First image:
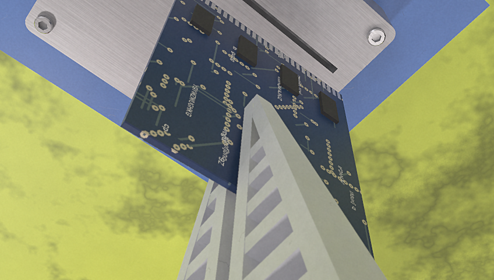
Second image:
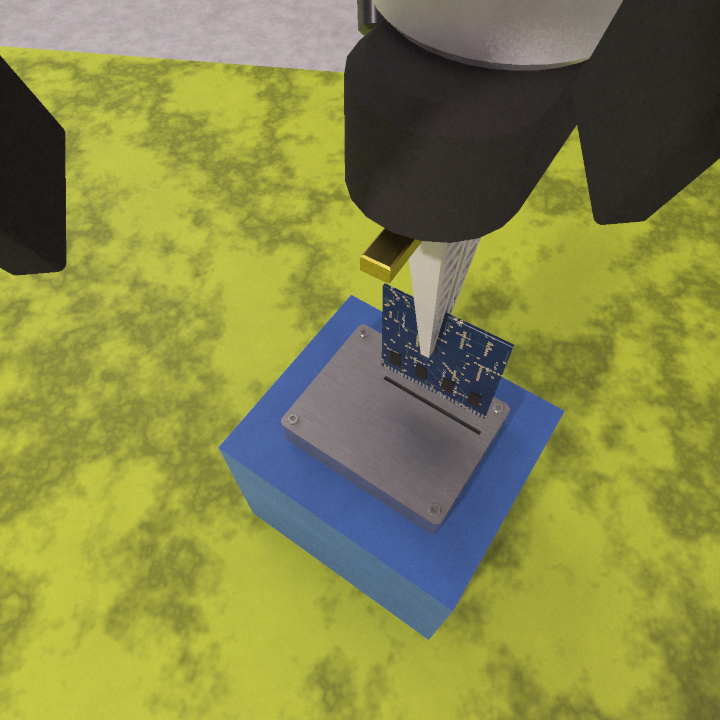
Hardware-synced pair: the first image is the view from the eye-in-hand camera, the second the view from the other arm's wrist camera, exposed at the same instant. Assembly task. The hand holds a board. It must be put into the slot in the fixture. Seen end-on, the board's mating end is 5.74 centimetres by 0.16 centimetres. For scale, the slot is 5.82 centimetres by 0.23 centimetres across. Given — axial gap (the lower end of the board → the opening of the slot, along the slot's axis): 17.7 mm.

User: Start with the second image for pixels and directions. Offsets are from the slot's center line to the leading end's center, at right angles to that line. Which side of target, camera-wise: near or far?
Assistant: Near.

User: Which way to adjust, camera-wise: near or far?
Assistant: Far.

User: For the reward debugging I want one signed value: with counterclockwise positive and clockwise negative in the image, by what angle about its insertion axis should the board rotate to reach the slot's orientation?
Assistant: -3°

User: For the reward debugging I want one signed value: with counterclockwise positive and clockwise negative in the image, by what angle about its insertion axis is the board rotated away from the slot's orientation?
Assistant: 3°

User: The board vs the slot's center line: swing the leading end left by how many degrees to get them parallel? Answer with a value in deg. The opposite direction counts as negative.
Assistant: 1

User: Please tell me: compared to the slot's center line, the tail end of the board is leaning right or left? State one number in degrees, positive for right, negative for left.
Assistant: -1

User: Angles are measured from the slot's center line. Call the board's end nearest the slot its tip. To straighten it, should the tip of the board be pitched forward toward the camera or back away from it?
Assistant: The tip should be pitched forward toward the camera.

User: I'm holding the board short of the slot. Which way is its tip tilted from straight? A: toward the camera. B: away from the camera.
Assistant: B
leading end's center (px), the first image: (265, 43)
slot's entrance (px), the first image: (269, 17)
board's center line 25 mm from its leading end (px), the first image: (264, 86)
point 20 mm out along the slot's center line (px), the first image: (270, 42)
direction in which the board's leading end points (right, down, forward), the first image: [0.04, -0.58, 0.81]
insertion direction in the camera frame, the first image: [0.02, -0.55, 0.83]
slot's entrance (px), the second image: (431, 404)
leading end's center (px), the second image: (432, 390)
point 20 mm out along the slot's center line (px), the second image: (435, 385)
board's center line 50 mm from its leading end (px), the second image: (441, 338)
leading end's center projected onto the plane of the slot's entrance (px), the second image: (428, 406)
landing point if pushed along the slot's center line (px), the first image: (265, 21)

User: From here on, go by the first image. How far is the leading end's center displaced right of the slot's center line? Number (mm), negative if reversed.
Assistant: -1

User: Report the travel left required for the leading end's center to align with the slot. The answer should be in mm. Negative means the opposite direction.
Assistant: -1

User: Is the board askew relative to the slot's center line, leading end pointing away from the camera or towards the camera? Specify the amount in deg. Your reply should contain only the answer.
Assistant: towards, 2°

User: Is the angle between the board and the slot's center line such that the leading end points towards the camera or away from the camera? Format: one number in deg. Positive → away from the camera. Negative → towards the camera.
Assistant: -2
